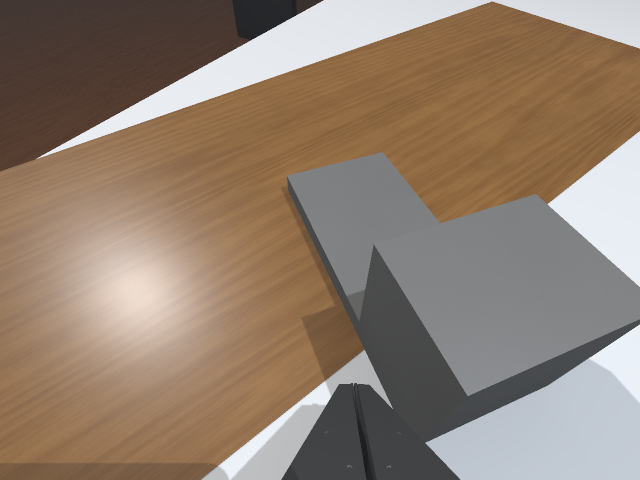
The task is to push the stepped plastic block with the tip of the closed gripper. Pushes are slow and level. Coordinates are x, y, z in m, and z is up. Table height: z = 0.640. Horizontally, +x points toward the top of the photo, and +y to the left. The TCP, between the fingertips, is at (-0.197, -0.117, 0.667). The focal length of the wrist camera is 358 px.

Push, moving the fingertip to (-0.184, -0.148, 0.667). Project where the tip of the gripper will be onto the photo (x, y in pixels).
(446, 355)

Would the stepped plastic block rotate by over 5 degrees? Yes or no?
Yes
